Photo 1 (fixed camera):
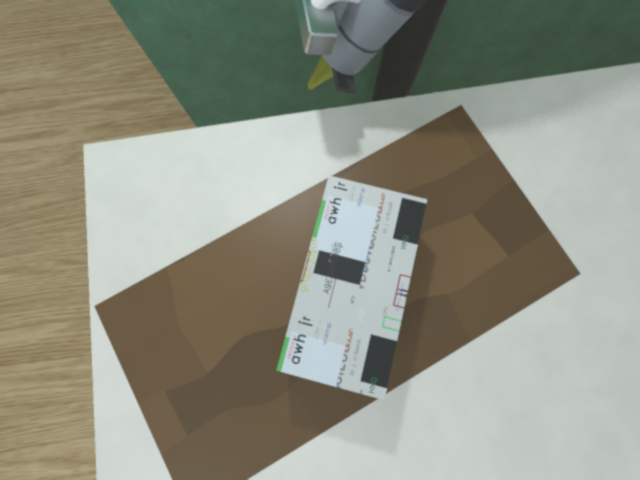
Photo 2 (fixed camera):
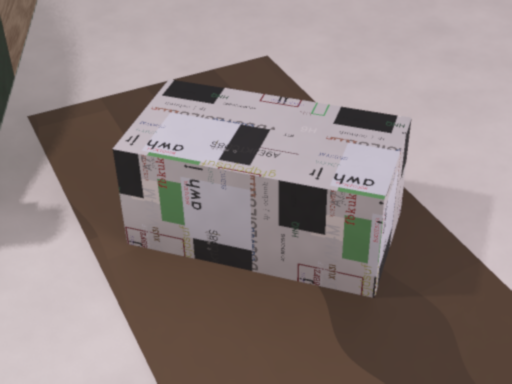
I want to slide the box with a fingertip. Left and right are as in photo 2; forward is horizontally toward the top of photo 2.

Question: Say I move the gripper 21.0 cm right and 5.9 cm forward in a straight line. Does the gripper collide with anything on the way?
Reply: Yes
